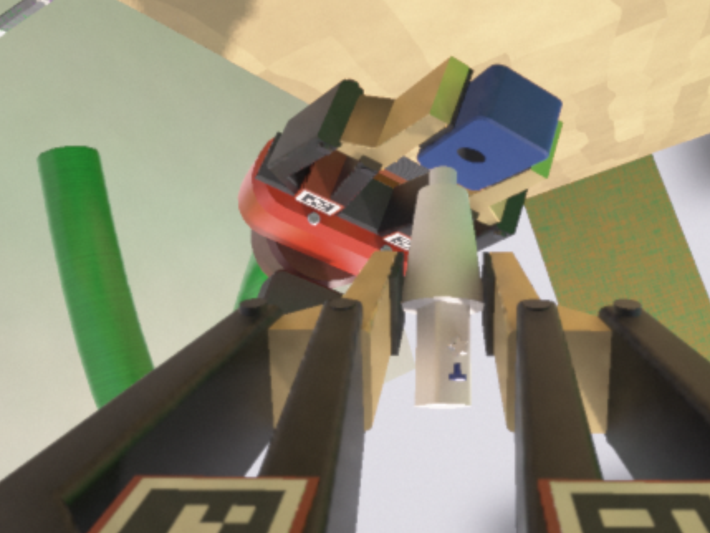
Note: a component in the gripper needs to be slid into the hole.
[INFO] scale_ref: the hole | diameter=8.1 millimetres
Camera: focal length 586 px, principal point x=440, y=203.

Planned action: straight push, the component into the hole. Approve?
Not yet. Tilt the component's back end 17 degrees to the left and 2 degrees away from the viewer, pivoting on its leading end. Move the component 5.6 mm to the right and 0.8 mm away from the viewer. Then guide it straight in.
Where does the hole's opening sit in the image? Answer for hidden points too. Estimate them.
x=471, y=155
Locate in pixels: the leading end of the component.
x=443, y=172
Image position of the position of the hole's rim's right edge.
x=485, y=160
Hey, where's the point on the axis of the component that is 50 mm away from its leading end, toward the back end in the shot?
x=442, y=372
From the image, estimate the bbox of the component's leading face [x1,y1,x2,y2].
[429, 166, 456, 178]
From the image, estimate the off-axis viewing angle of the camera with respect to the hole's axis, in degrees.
63 degrees
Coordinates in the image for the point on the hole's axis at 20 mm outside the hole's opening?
x=449, y=223
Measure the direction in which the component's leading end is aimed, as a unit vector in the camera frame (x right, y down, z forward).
[0.00, -0.92, 0.39]
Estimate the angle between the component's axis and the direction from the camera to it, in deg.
64 degrees
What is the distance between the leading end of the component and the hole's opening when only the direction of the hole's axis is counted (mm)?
7.6 mm
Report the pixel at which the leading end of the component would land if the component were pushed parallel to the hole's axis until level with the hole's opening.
x=451, y=147
